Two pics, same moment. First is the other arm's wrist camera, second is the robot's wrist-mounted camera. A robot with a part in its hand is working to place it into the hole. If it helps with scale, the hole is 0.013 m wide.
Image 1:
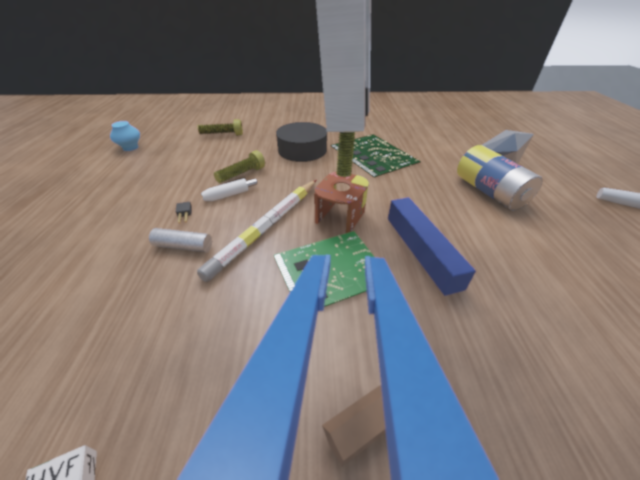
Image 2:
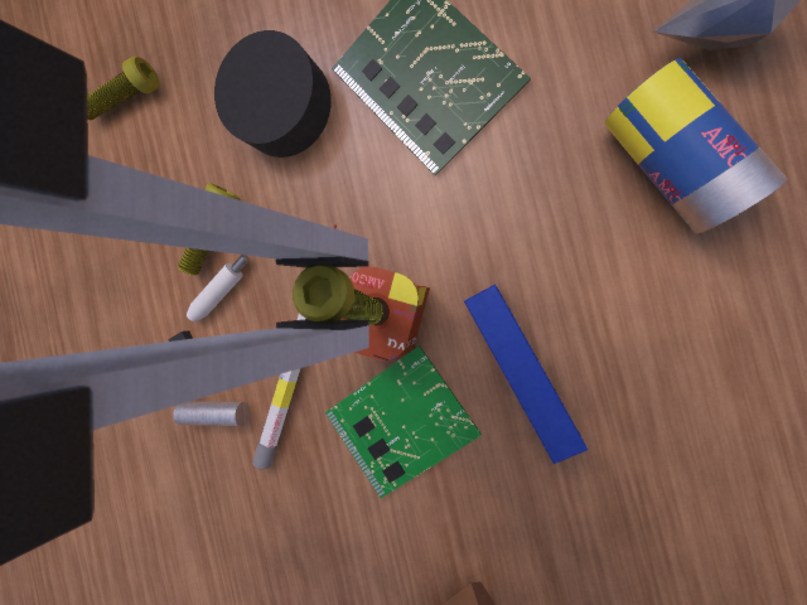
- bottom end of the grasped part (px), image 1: (343, 174)
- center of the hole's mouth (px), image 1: (341, 185)
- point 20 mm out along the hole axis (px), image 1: (343, 161)
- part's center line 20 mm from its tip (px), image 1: (345, 147)
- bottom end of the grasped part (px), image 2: (370, 312)
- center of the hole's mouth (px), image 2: (375, 311)
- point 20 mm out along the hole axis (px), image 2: (359, 313)
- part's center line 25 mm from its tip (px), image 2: (349, 303)
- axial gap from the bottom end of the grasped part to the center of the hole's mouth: 9.3 mm
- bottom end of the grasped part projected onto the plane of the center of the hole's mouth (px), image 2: (377, 311)
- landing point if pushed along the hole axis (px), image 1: (343, 185)
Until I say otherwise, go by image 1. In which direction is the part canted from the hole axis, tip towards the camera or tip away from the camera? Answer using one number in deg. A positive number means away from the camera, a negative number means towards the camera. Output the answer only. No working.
-10
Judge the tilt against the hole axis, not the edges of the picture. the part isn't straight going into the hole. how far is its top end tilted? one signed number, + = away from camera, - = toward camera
+10°
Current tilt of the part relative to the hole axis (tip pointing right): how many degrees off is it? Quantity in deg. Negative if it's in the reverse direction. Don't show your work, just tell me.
-1
